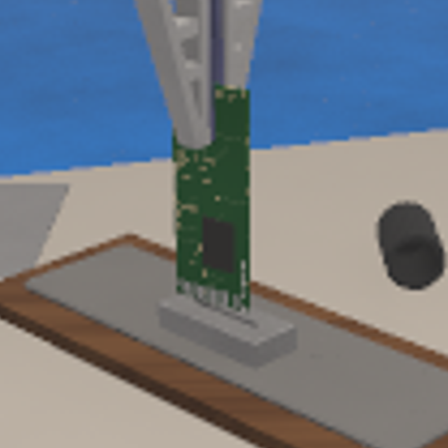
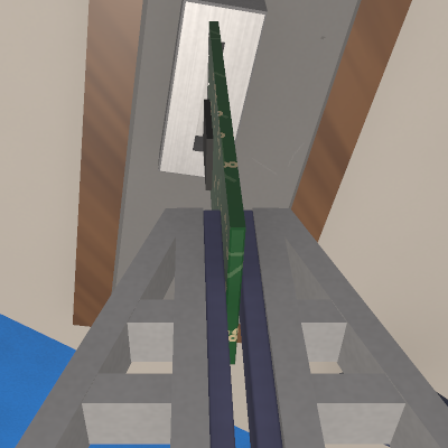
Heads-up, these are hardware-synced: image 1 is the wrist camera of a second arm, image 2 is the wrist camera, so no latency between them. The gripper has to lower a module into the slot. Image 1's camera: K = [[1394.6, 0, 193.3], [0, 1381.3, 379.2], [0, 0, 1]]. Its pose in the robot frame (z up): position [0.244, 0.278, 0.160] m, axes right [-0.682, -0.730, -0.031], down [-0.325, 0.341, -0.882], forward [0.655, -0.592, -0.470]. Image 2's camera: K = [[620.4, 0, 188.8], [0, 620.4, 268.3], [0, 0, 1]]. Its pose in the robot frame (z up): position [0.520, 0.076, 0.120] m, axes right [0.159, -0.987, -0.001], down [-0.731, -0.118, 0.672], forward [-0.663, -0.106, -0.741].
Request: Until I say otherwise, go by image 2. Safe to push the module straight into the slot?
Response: Not yet. Twist the module 9° clockwise, as seen from its rear end. Move the module 0.0009 m left and 0.0041 m to the far side. Then slide it straight in.
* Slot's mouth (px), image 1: (225, 312)
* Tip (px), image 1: (213, 302)
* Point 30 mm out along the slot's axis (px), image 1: (222, 198)
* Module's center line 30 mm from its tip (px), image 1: (211, 187)
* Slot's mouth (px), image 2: (207, 99)
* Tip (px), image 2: (212, 82)
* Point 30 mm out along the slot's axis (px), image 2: (212, 195)
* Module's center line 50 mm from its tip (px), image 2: (230, 273)
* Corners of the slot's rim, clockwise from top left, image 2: (213, 40), (225, 42), (202, 152), (192, 150)
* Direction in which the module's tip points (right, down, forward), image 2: [-0.02, -0.67, 0.74]
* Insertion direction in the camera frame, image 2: [0.00, -0.67, 0.74]
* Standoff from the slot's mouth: 0.0016 m
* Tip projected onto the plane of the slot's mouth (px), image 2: (211, 78)
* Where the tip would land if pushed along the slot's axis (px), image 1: (213, 307)
